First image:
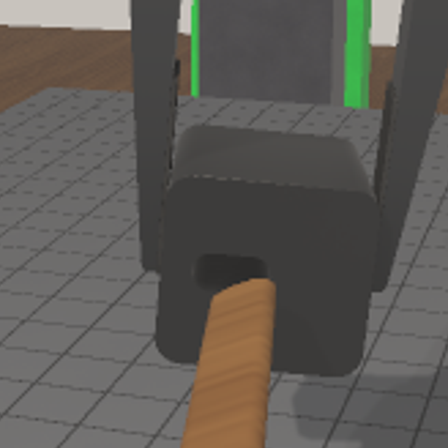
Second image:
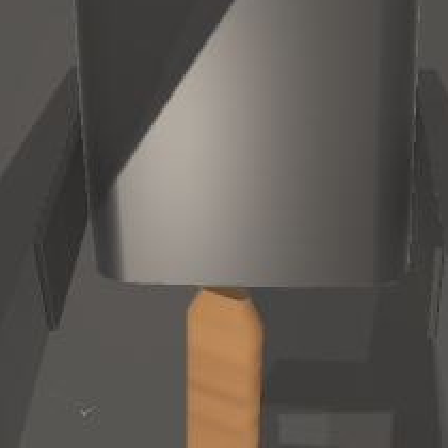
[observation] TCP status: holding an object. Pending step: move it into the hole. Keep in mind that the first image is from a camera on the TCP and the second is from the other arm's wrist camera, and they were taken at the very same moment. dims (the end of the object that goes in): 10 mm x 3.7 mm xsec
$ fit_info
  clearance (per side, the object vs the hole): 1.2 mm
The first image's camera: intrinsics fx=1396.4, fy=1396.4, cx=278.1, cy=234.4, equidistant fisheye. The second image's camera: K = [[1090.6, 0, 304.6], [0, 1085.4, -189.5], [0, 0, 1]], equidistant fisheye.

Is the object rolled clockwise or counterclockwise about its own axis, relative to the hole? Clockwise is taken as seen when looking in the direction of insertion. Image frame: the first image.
Counterclockwise
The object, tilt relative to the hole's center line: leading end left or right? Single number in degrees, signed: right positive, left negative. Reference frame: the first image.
3
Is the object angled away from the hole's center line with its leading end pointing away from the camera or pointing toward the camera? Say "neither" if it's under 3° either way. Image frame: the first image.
neither
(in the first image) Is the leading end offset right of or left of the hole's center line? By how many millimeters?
Right, 2.0 mm
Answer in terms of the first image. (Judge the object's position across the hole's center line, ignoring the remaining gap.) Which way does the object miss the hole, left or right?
right
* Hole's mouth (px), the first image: [231, 274]
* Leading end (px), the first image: [244, 289]
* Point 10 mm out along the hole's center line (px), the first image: [231, 294]
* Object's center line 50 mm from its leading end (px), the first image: [225, 422]
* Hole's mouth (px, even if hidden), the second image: [206, 213]
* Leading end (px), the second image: [225, 291]
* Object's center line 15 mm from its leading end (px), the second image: [223, 386]
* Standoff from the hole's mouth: 10.2 mm
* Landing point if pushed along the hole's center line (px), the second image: [222, 218]
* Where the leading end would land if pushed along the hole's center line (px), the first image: [244, 268]
